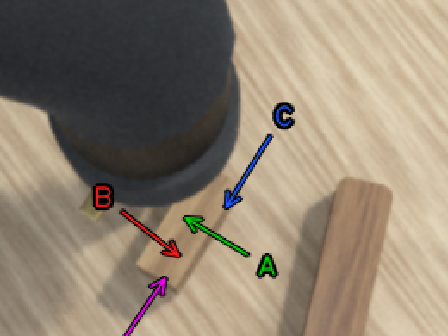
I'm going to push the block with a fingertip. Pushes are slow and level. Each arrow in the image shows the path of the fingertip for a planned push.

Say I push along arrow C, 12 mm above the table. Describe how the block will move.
It slides, and turns clockwise by about 10° (seen from above).
